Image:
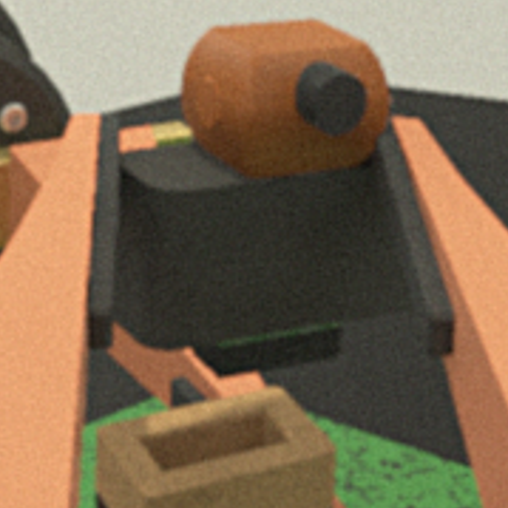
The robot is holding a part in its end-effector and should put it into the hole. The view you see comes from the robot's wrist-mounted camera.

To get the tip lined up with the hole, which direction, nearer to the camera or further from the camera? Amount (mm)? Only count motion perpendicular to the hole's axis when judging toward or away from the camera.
0.8 mm nearer

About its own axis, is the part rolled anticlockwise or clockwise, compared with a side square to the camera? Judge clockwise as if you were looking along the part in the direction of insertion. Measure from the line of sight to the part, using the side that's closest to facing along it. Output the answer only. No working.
Anticlockwise

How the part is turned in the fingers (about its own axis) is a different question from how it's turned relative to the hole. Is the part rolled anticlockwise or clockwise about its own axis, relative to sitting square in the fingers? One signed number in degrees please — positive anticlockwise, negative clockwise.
27

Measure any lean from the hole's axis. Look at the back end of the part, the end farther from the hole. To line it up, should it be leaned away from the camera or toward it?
Toward it

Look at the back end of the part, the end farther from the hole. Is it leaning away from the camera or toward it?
Away

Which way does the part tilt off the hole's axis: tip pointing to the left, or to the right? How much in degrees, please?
1 deg left

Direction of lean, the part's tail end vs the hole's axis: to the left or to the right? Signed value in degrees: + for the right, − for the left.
1
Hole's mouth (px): (216, 438)
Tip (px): (265, 357)
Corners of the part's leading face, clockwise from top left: (194, 356), (308, 336), (335, 358), (219, 379)
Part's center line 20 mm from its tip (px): (277, 186)
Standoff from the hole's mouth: 10.1 mm
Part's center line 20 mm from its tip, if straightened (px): (273, 191)
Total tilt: 5 deg
